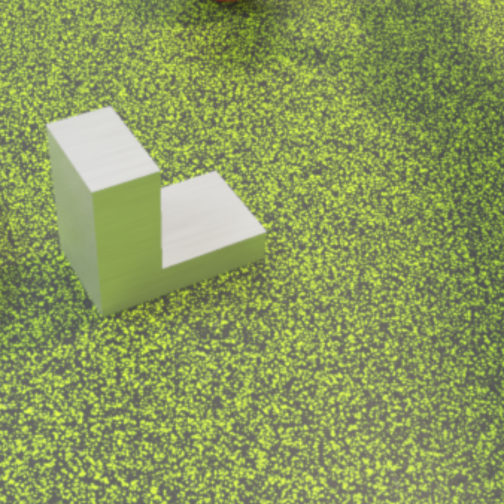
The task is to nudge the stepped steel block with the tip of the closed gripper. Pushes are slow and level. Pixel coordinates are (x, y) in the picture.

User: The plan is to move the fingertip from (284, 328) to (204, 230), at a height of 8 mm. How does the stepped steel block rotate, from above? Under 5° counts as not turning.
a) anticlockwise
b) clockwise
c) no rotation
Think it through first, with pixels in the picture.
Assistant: In the picture, it goes mostly up.
The center of mass is at (132, 218). Projected to the push's height, it's at (134, 251).
The push's line passes right of the center of mass.
Pushing up, right of the center of mass, turns it counterclockwise.
Answer: a
